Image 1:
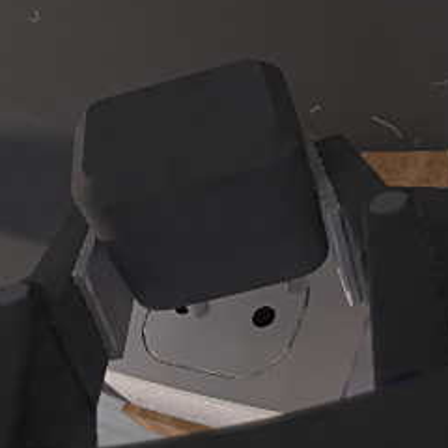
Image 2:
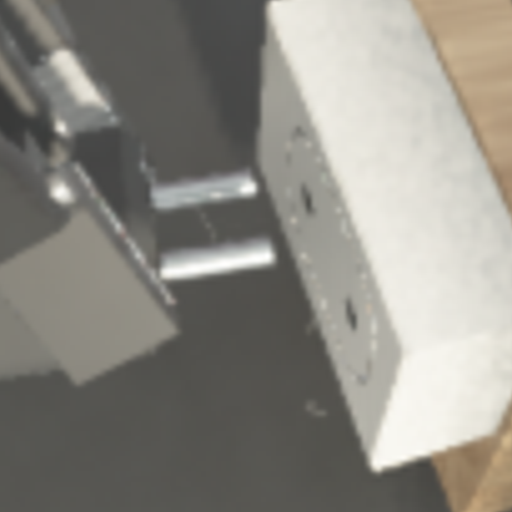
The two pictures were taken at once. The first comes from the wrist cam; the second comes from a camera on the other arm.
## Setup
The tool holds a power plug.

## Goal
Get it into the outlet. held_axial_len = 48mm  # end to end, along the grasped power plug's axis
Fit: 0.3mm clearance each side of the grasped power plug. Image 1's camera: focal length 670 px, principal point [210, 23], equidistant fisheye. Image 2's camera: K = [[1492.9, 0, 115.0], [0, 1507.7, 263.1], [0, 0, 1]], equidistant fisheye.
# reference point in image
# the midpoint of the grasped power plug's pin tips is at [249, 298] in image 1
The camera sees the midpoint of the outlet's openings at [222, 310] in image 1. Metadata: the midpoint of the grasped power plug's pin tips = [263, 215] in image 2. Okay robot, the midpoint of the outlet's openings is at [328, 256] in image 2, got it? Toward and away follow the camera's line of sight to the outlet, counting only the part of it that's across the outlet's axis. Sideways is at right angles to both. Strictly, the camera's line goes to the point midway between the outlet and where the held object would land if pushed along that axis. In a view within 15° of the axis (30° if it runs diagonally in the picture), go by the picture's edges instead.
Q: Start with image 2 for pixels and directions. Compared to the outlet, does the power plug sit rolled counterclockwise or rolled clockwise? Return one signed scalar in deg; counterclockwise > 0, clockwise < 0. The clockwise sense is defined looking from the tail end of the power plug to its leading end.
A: 30
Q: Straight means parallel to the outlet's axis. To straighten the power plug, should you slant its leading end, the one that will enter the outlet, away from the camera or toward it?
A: away
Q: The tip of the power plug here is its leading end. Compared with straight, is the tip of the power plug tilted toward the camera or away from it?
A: The tip is tilted 6° toward the camera.
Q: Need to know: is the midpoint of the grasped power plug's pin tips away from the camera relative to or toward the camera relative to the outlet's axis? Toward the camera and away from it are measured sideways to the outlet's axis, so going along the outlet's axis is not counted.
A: Away
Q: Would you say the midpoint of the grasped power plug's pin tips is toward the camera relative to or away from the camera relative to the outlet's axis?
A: Away
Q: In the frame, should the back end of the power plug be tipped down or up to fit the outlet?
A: down
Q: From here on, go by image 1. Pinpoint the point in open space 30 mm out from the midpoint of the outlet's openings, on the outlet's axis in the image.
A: [155, 225]
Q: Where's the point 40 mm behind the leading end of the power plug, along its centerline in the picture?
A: [190, 155]
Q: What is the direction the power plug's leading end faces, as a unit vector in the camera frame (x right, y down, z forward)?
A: [0.26, 0.81, 0.52]
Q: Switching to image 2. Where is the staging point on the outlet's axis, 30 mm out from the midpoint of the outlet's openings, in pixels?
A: [125, 312]
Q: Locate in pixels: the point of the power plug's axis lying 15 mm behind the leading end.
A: [160, 232]
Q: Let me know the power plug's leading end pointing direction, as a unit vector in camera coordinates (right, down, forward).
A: [0.99, -0.16, -0.03]
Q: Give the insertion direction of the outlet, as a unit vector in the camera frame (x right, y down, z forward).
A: [0.96, -0.26, 0.08]
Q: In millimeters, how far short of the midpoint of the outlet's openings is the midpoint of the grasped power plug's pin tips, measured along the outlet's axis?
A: 6.9 mm
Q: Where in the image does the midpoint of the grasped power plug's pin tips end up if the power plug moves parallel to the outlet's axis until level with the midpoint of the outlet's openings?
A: [308, 203]
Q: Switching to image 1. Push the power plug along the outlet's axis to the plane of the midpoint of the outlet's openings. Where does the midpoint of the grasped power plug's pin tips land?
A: [262, 315]
